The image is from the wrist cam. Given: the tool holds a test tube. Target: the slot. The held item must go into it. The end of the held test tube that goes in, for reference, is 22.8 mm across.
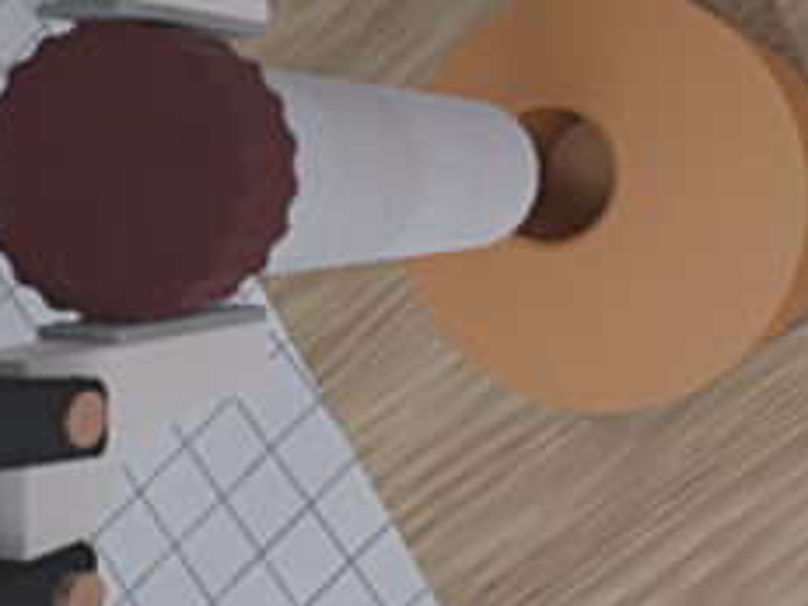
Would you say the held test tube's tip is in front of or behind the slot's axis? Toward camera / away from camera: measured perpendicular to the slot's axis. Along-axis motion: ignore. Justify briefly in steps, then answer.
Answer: Leading end at (470, 174), slot at (545, 174)
Gap along the axis ≈ 40.9 mm
Pushed straight in, it lands at (551, 174)
Its miss has a component of 6.2 px toward the viewer
Scale that way ≈ 5.14 px/mm
Offset = 6.2 / 5.14 = 1.2 mm
So: In front
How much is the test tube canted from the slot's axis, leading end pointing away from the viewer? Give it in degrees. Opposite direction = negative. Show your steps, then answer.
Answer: Leading end at (470, 174)
50 mm back along its center line: (318, 172)
If it were straight, that would be at (317, 172)
The difference has a component of 0.1 px toward the viewer
At about 7.56 px/mm, that's 0.1 / 7.56 = 0.0 mm
Its tail end leans asin(0.0 / 50) = 0° that way
So: 0
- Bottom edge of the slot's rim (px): (545, 243)
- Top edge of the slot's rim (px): (546, 105)
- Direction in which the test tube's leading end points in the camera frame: [0.24, 0.01, 0.97]
